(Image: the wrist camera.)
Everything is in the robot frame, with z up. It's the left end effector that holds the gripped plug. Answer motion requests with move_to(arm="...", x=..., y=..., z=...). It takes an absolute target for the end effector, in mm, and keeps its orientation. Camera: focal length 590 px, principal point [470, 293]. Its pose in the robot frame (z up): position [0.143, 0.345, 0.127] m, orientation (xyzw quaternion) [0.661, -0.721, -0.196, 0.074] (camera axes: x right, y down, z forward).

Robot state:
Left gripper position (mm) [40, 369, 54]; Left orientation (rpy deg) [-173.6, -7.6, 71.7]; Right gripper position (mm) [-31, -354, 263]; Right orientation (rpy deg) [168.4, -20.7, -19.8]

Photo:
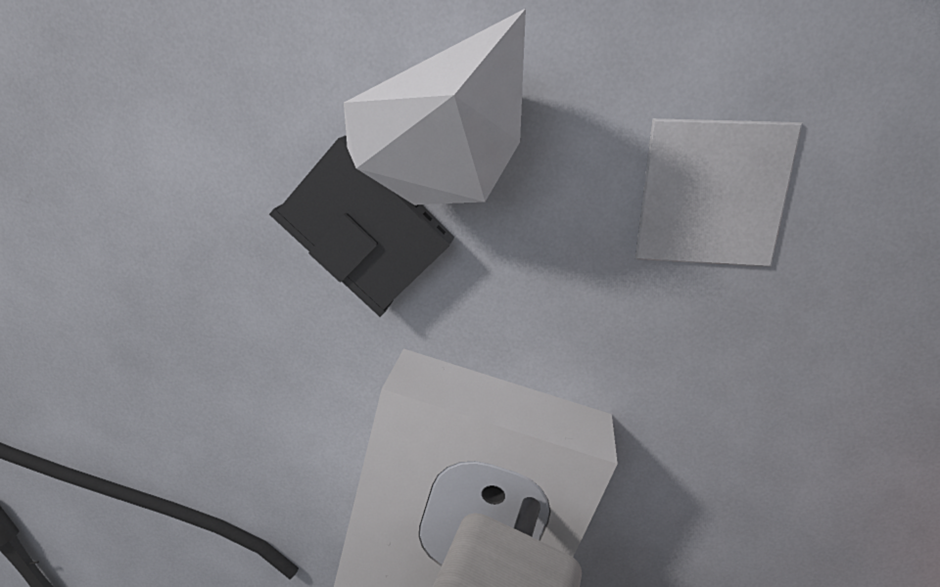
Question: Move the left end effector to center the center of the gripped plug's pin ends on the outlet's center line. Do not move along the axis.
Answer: move_to(arm="left", x=41, y=378, z=54)
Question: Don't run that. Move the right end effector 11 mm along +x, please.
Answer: move_to(arm="right", x=-20, y=-354, z=263)
